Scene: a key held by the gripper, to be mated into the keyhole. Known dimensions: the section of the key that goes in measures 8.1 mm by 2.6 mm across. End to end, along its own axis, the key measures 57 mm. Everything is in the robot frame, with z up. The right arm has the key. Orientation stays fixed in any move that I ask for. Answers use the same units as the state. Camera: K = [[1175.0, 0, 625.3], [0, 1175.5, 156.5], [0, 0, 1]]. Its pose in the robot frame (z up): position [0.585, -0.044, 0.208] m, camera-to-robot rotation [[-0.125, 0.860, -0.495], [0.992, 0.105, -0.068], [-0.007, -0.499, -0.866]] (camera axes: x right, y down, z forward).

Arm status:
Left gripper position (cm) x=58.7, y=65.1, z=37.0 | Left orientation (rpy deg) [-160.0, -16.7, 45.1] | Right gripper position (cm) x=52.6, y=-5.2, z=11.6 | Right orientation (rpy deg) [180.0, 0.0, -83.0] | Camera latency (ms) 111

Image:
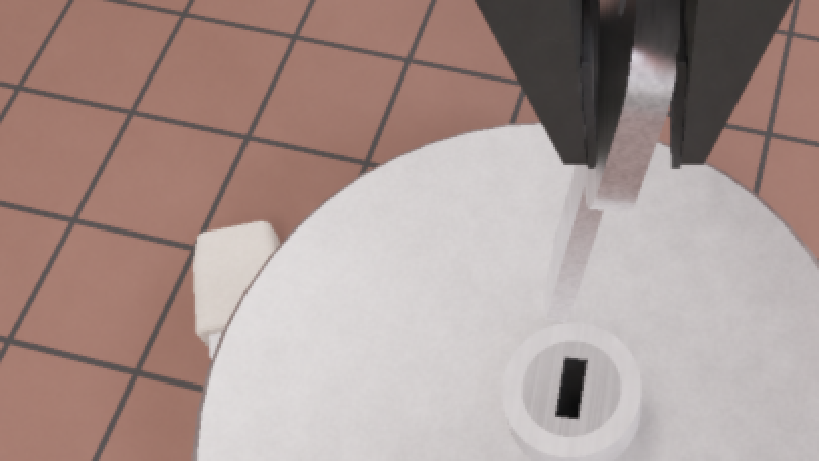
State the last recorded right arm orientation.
[180.0, 0.0, -83.0]
